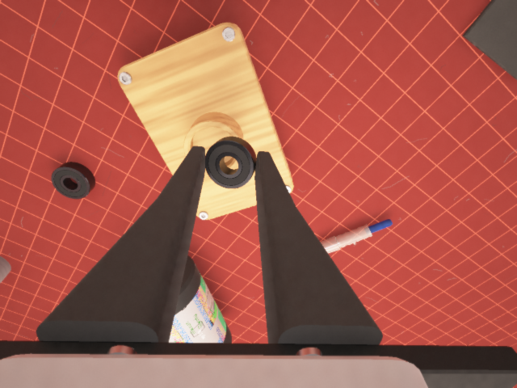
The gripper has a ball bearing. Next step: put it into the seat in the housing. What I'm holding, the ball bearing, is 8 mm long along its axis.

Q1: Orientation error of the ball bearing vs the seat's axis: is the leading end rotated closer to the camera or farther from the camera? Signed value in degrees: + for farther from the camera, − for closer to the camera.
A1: +4
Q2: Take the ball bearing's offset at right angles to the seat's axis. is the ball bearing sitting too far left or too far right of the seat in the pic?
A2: too far right
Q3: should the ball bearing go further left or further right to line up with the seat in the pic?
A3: further left
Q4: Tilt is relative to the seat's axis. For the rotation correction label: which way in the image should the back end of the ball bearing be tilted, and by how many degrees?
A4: Right, 11°
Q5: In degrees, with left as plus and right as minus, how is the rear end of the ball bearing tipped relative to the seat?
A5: +11°
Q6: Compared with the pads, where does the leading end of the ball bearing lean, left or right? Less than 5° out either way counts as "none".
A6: Right
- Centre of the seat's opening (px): (213,150)
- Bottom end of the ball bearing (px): (233,160)
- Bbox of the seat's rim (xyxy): [189, 127, 235, 170]
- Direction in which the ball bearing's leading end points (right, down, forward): [0.17, -0.41, 0.90]
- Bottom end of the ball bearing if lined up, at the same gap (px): (209,159)
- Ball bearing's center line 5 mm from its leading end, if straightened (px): (232,164)
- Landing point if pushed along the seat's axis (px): (234,150)
